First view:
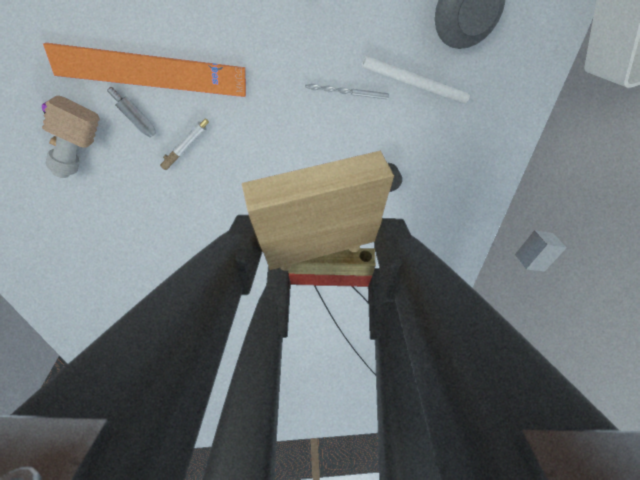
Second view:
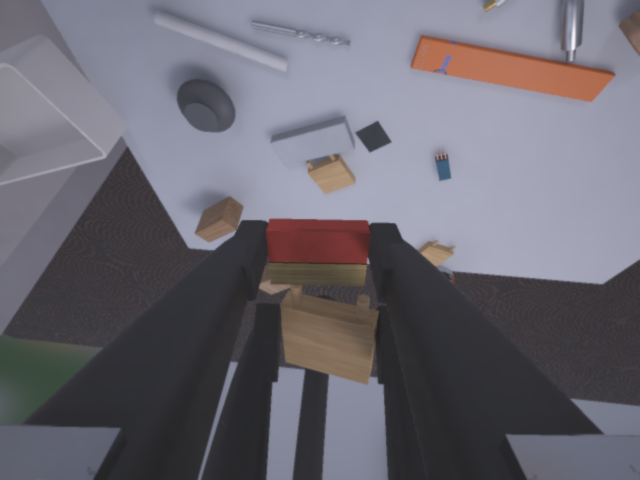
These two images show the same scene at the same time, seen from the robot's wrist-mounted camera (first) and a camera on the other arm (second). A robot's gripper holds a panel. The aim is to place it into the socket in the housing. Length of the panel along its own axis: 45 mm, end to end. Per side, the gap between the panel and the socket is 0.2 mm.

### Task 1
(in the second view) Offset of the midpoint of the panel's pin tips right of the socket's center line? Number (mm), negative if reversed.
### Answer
4.3
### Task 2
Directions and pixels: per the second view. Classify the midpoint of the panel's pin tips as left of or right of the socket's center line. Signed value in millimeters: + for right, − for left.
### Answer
4.3
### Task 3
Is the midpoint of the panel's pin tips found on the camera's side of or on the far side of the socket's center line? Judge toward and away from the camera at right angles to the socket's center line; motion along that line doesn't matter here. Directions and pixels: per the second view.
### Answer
Camera's side
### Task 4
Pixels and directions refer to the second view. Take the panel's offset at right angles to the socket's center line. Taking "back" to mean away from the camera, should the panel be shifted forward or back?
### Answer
back
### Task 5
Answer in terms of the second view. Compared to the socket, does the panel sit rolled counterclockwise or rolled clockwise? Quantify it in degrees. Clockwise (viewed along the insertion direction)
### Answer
17° counterclockwise
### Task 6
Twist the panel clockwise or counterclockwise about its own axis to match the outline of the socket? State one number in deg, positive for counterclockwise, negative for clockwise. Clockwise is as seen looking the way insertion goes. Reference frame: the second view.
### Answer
-17
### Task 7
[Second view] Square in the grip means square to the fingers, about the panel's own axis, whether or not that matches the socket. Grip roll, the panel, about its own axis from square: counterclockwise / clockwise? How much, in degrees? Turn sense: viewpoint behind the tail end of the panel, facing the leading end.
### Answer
17° counterclockwise
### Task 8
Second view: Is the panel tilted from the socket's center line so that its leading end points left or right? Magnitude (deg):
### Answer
2° left
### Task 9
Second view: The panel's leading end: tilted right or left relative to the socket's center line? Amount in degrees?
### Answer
2° left
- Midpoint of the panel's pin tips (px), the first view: (320, 256)
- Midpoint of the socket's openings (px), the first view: (331, 255)
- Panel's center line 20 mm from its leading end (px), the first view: (319, 229)
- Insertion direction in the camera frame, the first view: [-0.01, 0.48, 0.88]
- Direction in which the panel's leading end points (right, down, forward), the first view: [0.02, 0.48, 0.88]
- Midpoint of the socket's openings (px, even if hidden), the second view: (317, 279)
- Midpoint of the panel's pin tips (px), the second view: (328, 290)
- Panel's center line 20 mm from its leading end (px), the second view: (328, 326)
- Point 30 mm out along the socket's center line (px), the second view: (316, 333)
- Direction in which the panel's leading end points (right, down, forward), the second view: [-0.01, -0.83, -0.56]
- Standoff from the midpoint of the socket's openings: 3.4 mm
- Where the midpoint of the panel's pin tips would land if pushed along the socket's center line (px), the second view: (329, 283)
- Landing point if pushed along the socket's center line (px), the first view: (320, 260)
